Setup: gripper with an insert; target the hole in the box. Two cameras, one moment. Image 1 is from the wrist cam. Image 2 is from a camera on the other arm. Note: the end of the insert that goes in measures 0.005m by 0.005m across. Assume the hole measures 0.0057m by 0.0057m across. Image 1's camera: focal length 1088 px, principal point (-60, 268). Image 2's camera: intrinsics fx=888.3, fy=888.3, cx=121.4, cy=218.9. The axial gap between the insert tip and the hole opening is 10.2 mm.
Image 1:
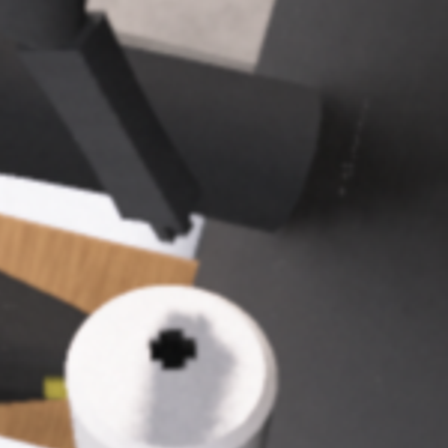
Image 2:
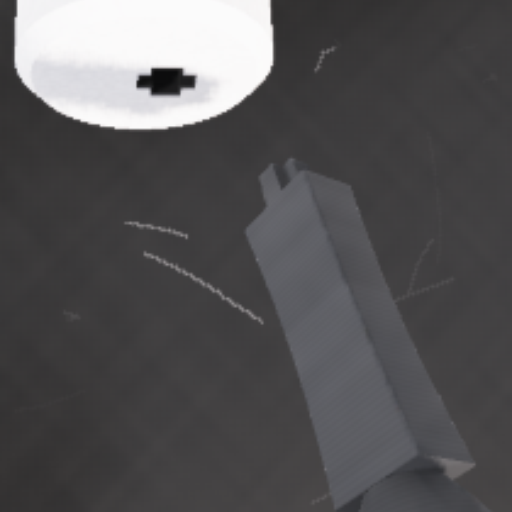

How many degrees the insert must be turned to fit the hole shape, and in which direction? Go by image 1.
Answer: 32° counterclockwise
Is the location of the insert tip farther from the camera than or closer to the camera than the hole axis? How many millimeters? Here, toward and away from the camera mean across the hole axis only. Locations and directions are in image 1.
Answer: 11.8 mm farther
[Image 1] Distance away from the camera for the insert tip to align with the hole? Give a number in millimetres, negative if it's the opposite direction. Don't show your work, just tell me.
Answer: -11.8
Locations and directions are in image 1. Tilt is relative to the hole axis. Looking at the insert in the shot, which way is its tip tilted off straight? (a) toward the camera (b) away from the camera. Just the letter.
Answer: a
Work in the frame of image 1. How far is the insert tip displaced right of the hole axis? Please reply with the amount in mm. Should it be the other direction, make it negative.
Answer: 0.2
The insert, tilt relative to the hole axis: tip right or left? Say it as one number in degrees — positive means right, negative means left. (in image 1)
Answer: 22
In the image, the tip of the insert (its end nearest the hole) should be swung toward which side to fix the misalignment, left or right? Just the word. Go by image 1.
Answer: left
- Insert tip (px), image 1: (175, 229)
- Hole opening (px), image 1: (172, 349)
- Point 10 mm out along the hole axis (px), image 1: (173, 307)
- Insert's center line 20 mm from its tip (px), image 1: (111, 119)
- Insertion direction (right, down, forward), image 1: [0.17, 0.57, 0.81]
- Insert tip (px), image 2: (283, 176)
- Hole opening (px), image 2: (166, 81)
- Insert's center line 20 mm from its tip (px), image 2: (346, 338)
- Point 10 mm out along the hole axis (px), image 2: (168, 170)
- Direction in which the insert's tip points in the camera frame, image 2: [-0.15, -0.74, 0.66]
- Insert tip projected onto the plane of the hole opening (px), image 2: (277, 86)
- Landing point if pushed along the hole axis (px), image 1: (174, 274)
